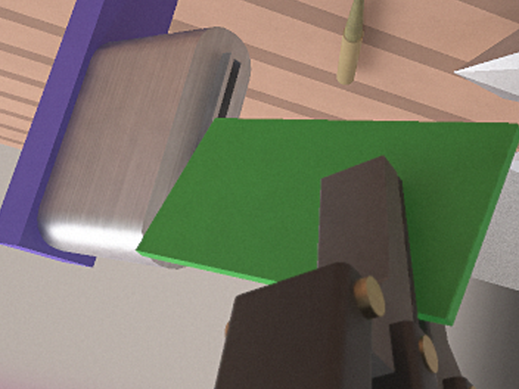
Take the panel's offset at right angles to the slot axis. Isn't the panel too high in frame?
No

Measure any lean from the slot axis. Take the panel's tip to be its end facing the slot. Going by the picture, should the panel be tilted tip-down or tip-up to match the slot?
tip-down

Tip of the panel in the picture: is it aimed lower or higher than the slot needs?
higher

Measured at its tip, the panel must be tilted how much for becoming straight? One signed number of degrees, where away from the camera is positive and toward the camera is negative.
-2°

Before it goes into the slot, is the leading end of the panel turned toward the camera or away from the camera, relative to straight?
away

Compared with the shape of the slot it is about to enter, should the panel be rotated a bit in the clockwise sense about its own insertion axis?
No

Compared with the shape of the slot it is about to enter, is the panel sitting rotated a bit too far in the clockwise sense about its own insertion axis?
Yes

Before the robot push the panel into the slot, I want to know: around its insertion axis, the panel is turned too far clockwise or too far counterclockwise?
Too far clockwise

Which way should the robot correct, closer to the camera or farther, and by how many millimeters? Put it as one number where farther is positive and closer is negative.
+22 mm
